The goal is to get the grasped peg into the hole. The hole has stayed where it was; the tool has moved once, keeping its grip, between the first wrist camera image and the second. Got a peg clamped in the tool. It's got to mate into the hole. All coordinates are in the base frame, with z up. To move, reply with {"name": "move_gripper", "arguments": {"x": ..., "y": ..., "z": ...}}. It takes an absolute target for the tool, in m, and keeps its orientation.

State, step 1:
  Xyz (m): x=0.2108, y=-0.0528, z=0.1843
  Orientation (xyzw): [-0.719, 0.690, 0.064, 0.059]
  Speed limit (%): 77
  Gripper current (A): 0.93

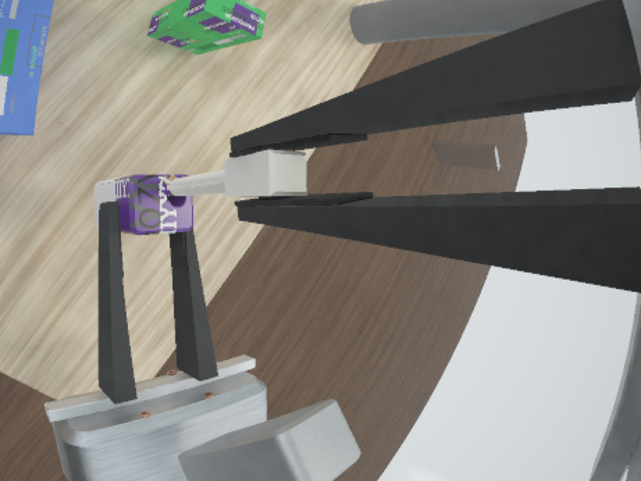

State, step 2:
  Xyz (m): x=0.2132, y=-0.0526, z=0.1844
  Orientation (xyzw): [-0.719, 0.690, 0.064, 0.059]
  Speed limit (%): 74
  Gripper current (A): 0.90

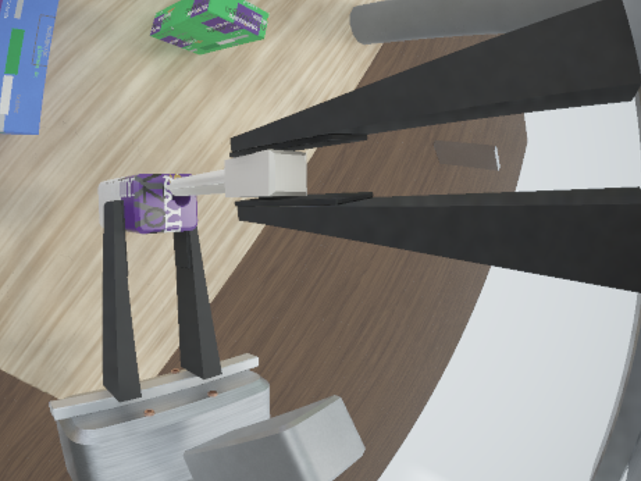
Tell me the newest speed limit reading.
74%
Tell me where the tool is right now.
x=0.2132, y=-0.0526, z=0.1844
